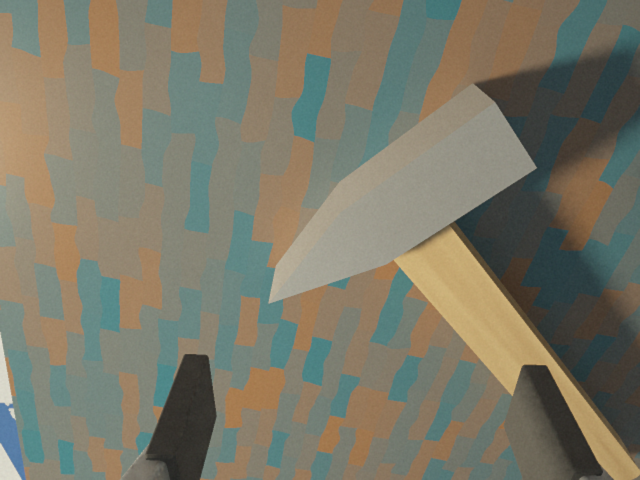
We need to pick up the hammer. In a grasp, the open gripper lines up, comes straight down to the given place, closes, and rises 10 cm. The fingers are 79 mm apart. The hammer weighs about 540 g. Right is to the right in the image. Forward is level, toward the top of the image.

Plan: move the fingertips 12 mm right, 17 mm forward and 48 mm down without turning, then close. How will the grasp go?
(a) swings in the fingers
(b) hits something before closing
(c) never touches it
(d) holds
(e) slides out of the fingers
c
